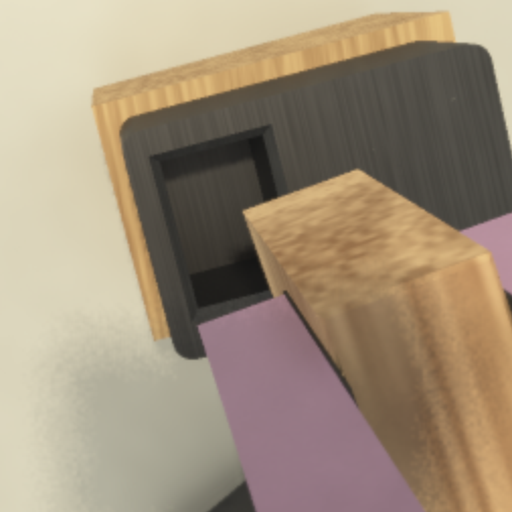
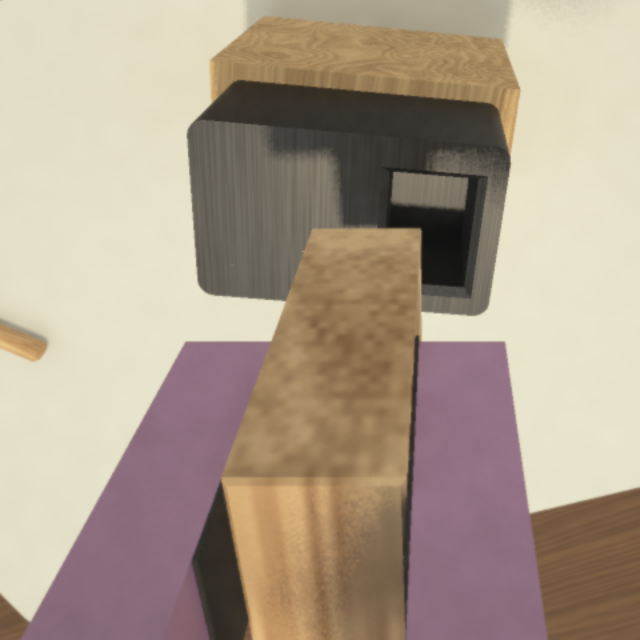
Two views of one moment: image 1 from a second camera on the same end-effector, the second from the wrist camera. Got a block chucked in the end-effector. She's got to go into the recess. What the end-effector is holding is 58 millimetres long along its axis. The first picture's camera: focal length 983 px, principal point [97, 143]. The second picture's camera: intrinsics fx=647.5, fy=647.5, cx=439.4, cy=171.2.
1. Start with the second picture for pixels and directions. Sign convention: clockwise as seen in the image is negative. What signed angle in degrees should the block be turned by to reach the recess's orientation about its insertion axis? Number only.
-5.5
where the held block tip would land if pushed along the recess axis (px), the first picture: [291, 231]
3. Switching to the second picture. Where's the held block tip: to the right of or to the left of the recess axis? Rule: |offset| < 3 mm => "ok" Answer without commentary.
left
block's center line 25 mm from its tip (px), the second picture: [355, 380]
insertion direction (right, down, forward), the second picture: [0.00, -0.42, 0.91]
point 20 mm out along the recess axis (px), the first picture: [245, 247]
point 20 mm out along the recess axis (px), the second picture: [426, 281]
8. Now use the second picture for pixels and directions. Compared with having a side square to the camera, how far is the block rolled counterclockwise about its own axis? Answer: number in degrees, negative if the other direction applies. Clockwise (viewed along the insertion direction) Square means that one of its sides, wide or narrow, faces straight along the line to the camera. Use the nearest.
10.5
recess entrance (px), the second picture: [428, 236]
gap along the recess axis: 32.8 mm
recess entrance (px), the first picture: [231, 224]
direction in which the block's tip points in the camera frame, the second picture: [0.00, -0.41, 0.91]
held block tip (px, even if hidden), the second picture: [370, 294]
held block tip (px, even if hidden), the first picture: [328, 272]
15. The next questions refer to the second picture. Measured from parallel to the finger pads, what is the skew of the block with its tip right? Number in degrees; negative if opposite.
0.0
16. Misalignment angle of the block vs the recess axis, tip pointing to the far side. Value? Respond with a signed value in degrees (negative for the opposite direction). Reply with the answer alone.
0.7
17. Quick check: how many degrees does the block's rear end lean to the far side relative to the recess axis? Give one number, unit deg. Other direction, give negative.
-0.7
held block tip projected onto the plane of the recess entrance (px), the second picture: [383, 216]
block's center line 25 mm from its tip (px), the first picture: [367, 317]
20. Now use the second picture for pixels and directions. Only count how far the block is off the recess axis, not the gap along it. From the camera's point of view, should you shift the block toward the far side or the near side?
The far side
